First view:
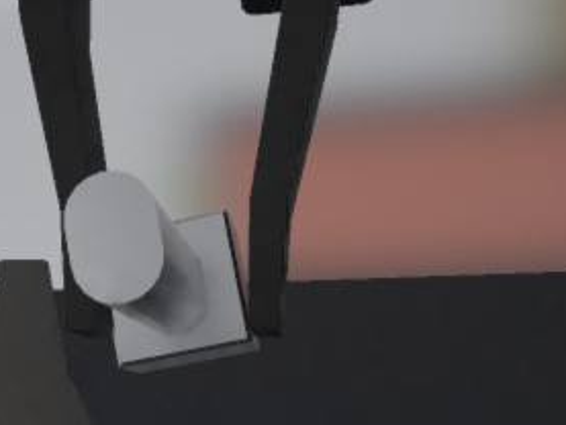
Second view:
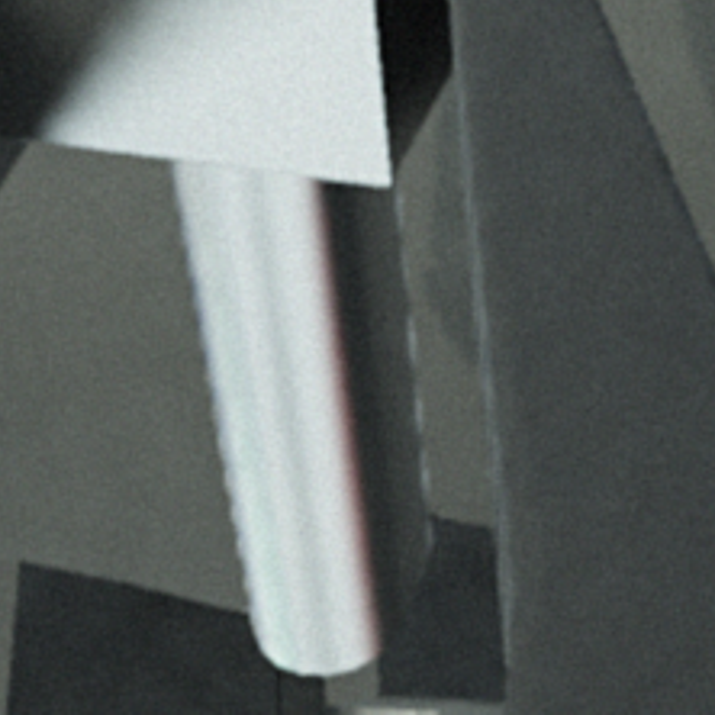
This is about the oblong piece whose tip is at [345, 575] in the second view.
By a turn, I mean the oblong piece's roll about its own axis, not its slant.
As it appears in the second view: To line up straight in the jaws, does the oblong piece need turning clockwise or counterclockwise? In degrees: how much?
11° counterclockwise
